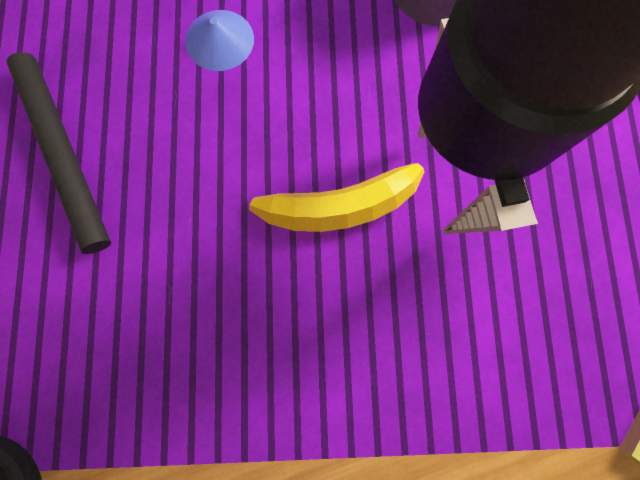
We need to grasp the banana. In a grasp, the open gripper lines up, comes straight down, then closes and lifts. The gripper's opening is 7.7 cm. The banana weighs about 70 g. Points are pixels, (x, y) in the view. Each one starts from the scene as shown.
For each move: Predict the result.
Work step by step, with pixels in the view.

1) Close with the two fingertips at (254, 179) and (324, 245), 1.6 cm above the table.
Way in: clear.
The fingers overlap it by 1.1 cm from their tips.
They meet a corner or a slope.
That's too steep for friction to hold.
Answer: It slips out of the fingers as they lift.

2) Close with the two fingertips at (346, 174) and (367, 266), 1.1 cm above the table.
Way in: clear.
The fingers overlap it by 1.7 cm from their tips.
Width at the pads: 3.1 cm
Once gripped, the pads press on it head-on.
Weight: about 70 g
Center of mass: (341, 202), 1.0 cm horizontally from the middle of where it's gripped
The pads can hold that.
Answer: It's held firmly, and lifts cleanly.
